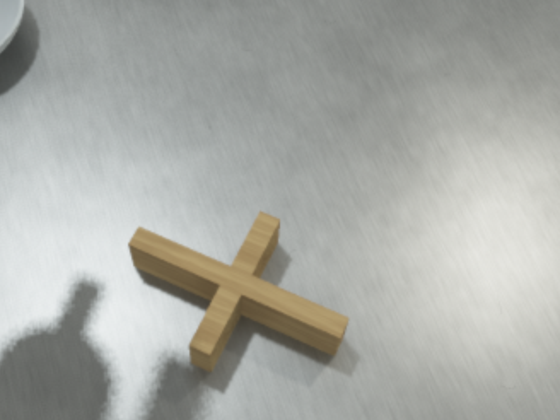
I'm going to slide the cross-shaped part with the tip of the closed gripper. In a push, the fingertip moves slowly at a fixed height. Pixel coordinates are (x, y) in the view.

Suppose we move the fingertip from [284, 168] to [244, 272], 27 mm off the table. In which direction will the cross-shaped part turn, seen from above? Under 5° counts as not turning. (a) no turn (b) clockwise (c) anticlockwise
a
